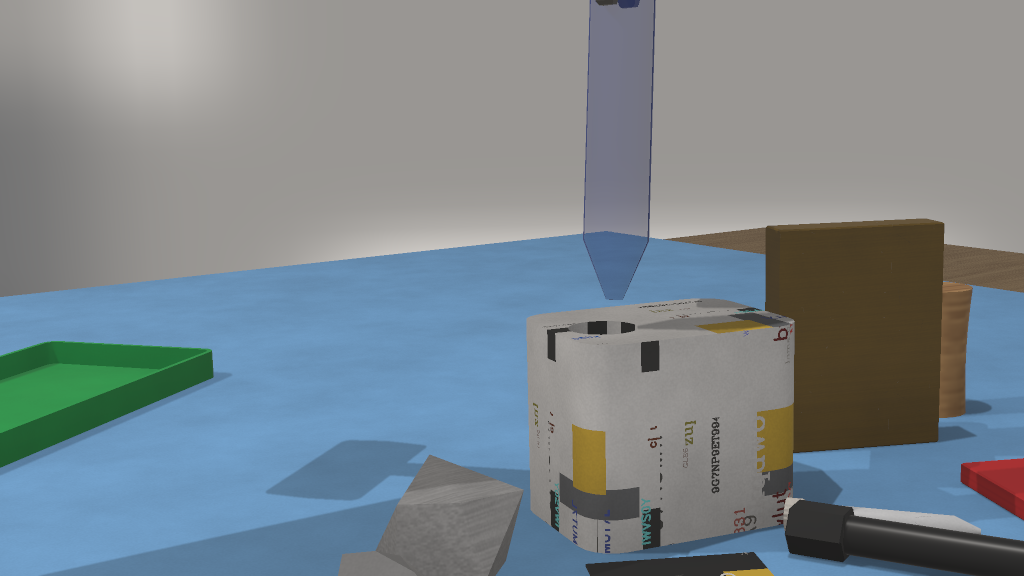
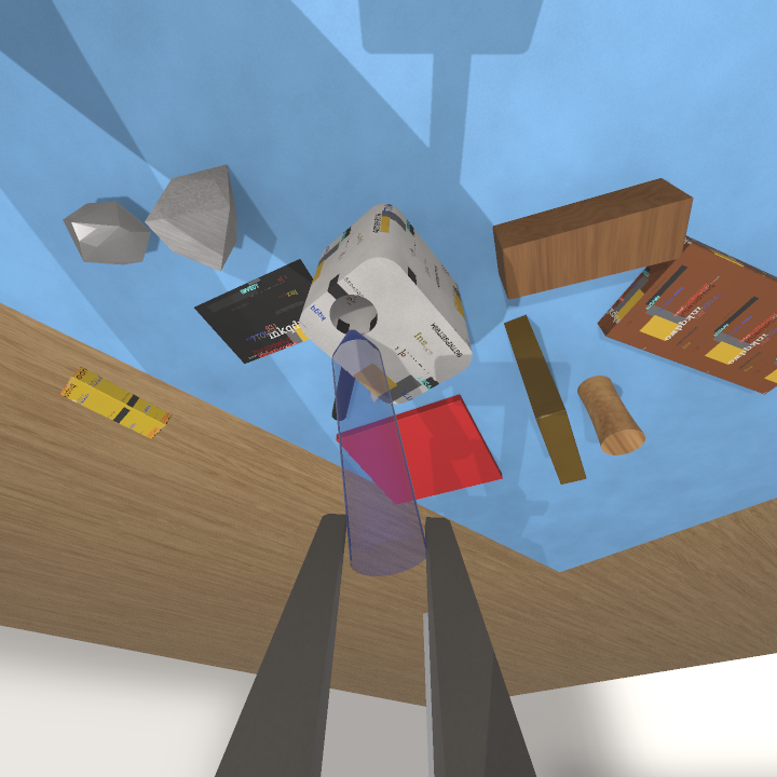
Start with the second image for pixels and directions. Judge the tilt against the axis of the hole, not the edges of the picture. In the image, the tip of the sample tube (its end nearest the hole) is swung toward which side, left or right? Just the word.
left
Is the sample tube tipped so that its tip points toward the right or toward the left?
Its tip points toward the left.
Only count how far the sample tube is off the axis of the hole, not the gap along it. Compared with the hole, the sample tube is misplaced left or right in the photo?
Right
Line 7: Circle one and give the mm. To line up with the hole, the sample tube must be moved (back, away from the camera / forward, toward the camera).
Forward, toward the camera, 3.8 mm
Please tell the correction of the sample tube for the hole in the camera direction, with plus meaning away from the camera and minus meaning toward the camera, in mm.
-3.8 mm
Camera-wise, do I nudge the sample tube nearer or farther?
nearer
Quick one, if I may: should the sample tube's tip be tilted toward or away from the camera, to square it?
Toward
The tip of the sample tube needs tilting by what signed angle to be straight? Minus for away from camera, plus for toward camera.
+2°
